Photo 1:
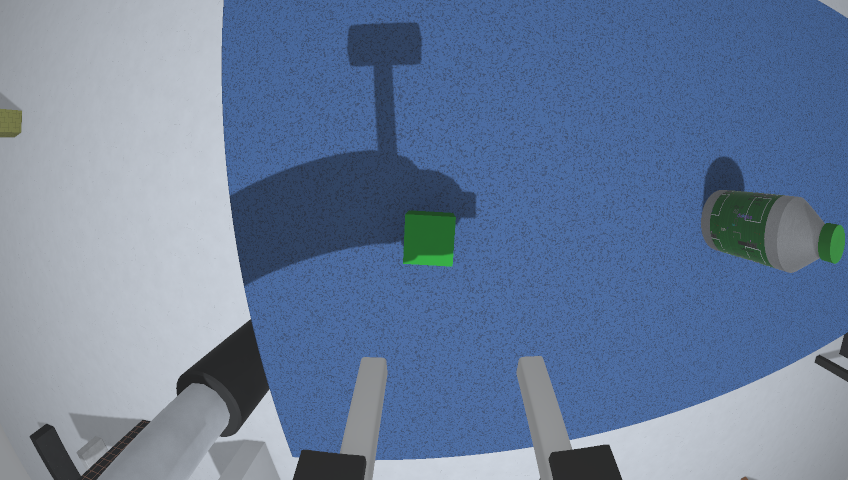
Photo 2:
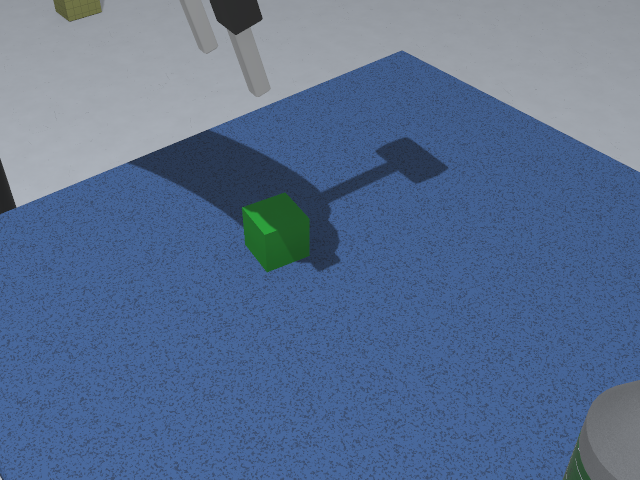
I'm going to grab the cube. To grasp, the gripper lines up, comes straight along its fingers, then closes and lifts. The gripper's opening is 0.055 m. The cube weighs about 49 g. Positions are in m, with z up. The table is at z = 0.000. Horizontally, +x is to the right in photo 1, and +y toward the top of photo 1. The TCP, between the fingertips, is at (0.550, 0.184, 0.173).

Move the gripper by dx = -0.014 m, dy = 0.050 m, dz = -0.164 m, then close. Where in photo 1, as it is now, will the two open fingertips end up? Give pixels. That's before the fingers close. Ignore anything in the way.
(393, 212) and (460, 212)

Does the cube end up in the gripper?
Yes.
